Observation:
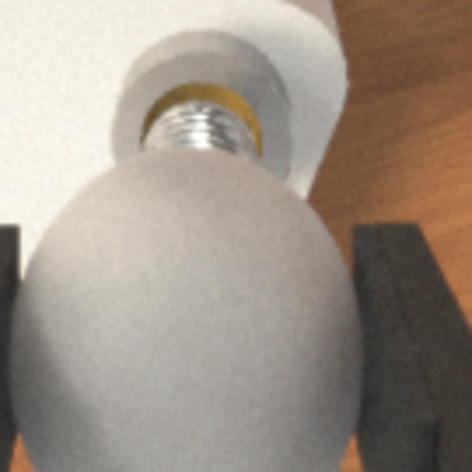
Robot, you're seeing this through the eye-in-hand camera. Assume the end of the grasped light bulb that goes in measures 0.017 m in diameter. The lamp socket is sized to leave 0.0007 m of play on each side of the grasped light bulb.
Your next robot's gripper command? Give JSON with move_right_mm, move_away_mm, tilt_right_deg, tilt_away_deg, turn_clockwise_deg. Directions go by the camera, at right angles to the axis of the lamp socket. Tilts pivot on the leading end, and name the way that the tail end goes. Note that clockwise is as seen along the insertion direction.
{"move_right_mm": 0.0, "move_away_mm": 0.3, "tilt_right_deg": 0, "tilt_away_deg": 0, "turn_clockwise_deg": 0}

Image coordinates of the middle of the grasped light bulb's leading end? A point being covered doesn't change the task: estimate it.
(200, 154)

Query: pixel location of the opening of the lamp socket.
(201, 142)

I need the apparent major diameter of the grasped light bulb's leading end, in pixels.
106

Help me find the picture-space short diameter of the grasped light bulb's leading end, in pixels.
102

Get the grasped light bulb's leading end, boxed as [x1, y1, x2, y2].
[148, 102, 253, 205]

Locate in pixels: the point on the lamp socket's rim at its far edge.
(196, 201)

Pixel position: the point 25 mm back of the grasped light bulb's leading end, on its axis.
(192, 259)

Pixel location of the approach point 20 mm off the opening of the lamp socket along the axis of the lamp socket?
(195, 218)

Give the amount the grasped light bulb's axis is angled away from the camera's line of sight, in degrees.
28

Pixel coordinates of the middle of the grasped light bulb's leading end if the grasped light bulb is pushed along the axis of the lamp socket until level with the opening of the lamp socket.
(201, 140)

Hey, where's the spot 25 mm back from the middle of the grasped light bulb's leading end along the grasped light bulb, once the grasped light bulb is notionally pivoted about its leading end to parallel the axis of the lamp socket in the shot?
(192, 259)

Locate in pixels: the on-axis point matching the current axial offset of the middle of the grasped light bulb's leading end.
(200, 156)
